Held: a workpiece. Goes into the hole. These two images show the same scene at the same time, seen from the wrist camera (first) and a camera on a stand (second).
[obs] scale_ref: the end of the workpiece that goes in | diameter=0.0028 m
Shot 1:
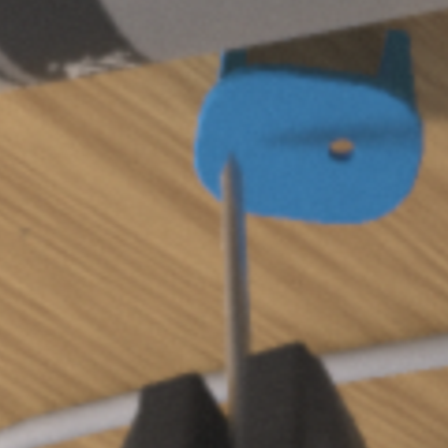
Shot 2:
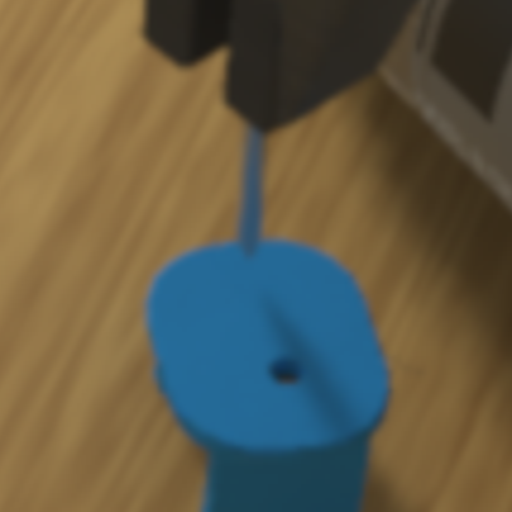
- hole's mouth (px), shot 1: (342, 151)
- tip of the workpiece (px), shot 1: (231, 152)
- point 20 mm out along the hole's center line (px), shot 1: (344, 263)
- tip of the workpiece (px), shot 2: (248, 259)
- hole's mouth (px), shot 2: (285, 371)
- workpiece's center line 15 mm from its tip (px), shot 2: (252, 176)
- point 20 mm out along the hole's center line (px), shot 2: (304, 242)
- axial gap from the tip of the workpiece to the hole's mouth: 2.0 mm
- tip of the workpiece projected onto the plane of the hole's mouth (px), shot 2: (246, 271)
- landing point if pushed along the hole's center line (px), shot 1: (232, 142)

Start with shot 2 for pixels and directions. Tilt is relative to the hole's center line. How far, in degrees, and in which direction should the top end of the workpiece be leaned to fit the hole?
2.5° to the right

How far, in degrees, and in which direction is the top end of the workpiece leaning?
2.5° to the left

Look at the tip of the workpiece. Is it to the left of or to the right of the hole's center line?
left

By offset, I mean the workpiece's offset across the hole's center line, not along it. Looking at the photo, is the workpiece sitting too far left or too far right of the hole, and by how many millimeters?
Too far left, 5.4 mm

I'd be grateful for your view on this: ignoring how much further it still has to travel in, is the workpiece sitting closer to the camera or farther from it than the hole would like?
farther

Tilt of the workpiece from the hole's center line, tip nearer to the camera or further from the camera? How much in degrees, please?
7.1° further
